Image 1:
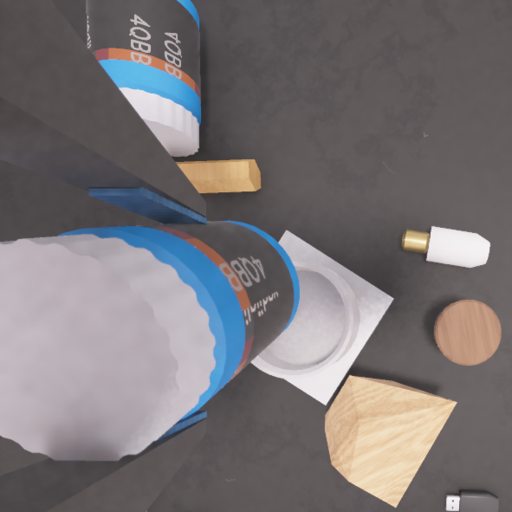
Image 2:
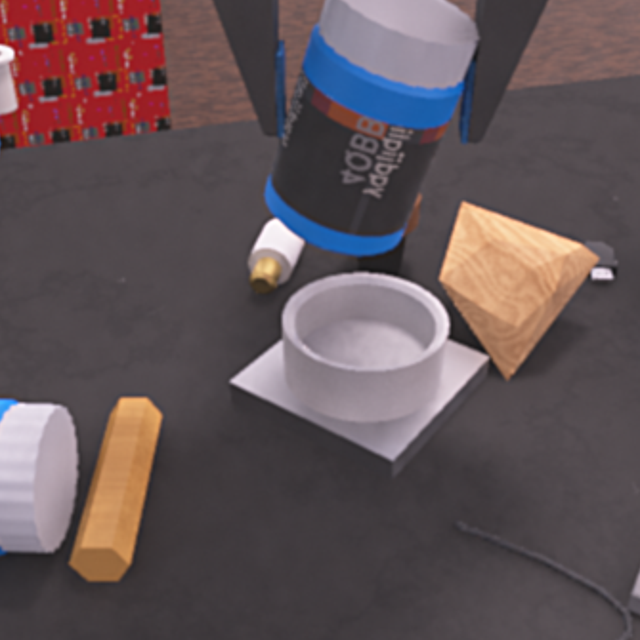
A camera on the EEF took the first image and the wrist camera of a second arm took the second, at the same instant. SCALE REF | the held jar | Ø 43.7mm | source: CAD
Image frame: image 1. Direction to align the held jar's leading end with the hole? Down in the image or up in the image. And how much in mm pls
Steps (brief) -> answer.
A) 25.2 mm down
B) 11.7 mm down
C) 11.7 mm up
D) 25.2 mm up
Leading end at [238, 285], hole at [292, 318]
Gap along the axis ≈ 41.8 mm
Pushed straight in, it lands at [281, 292]
Its miss has a component of 25.3 px up in the image
Scale that way ≈ 2.17 px/mm
Offset = 25.3 / 2.17 = 11.7 mm
=> B

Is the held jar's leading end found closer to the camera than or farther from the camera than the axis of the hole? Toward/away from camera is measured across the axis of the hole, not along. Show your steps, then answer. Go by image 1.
Image 1: leading end at [238, 285], hole at [292, 318]
Image 2: leading end at [332, 216], hole at [365, 318]
Let g be the gap along the axis, d the offset away from image 1's camera, and s the offset downward in image 1
s ≈ -11.7 mm
In image 1 it looks 17.2 mm out along the axis: 0.31 g + 0.95 d + 0.1 s = 17.2
In image 2 it looks 30.8 mm out along the axis: 0.81 g - 0.58 d - 0.02 s = 30.8
Solving: g = 41.8 mm, d = 5.7 mm
=> farther

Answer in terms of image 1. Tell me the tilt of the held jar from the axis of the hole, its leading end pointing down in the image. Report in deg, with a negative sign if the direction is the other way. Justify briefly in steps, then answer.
Leading end at [238, 285]
50 mm back along its center line: [130, 331]
If it were straight, that would be at [126, 267]
The difference has a component of 63.7 px down in the image
At about 4.71 px/mm, that's 63.7 / 4.71 = 13.5 mm
Its tail end leans asin(13.5 / 50) = 16° that way, so its leading end points up in the image
=> -16

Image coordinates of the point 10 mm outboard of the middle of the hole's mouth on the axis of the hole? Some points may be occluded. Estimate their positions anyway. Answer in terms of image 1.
[285, 318]

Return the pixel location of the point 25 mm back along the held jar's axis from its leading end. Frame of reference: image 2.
[357, 145]

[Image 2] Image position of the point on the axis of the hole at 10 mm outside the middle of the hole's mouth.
[367, 294]

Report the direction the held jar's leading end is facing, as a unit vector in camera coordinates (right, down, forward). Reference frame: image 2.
[-0.31, 0.73, 0.61]

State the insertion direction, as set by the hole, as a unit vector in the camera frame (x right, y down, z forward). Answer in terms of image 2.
[-0.04, 0.78, 0.63]

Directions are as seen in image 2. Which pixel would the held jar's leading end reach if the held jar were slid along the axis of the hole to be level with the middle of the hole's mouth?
[329, 326]

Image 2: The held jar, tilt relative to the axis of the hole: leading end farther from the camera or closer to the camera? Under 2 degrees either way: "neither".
neither
